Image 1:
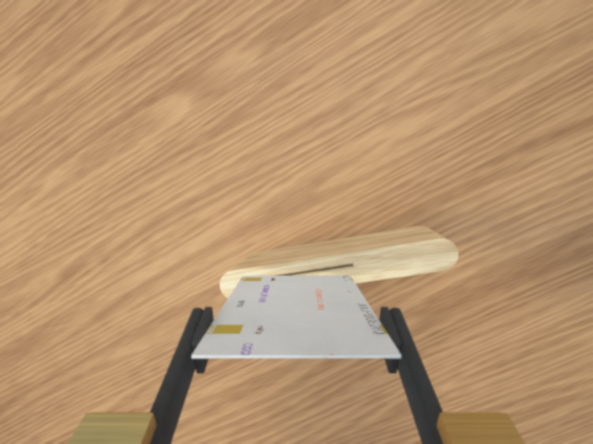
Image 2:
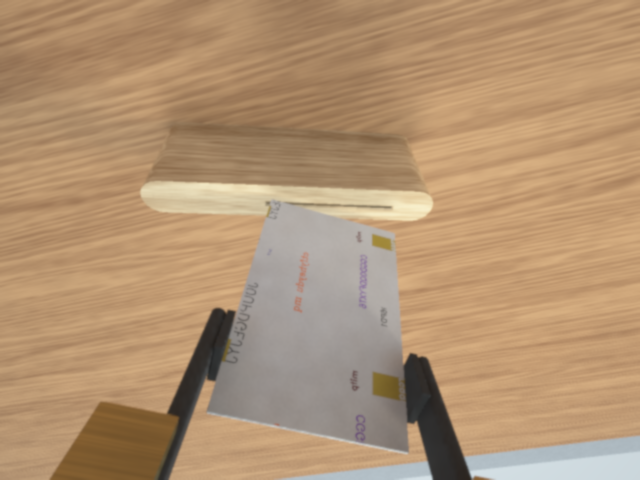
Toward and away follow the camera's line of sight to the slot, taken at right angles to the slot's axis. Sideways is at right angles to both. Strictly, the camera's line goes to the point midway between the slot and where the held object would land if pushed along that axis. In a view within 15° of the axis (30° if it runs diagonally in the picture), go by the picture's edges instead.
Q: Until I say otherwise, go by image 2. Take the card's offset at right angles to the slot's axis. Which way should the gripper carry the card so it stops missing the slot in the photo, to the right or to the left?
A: It should carry it to the left.
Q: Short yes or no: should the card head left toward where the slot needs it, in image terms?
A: Yes
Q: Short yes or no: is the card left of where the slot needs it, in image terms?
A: No
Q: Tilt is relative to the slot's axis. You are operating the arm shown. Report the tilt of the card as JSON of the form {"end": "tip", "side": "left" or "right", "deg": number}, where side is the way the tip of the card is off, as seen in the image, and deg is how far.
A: {"end": "tip", "side": "right", "deg": 8}
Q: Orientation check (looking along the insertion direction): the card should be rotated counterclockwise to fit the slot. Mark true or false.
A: True
